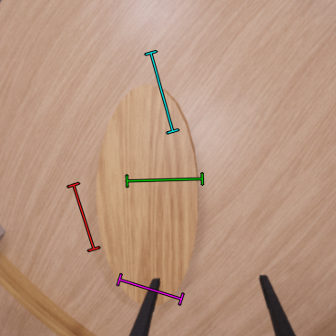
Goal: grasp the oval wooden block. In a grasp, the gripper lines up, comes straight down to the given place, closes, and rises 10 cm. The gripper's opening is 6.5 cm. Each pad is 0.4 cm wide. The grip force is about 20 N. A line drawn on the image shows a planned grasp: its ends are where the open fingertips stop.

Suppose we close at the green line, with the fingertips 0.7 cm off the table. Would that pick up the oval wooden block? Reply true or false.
false
